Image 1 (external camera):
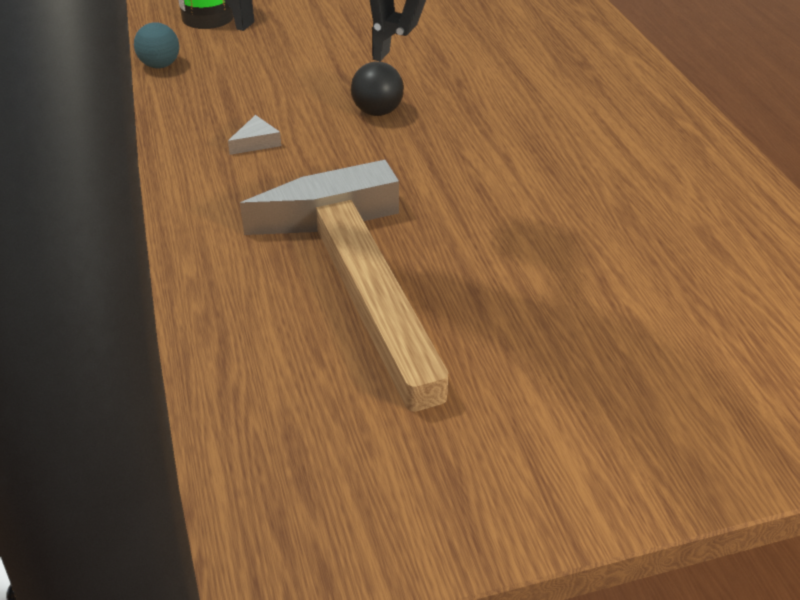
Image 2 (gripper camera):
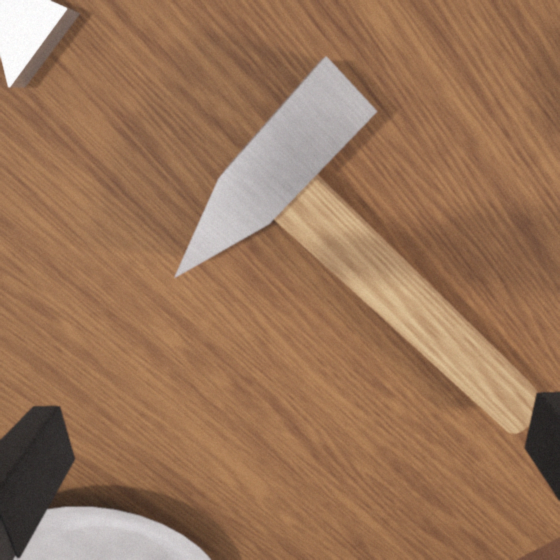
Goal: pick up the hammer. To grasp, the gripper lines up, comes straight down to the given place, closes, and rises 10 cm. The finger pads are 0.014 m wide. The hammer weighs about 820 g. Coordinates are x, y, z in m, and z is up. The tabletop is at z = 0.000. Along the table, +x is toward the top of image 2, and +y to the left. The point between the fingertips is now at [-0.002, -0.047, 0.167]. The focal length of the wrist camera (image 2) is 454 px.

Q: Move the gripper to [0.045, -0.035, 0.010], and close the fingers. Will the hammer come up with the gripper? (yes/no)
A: no

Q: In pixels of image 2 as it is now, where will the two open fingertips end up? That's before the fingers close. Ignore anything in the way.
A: [166, 128] and [362, 120]
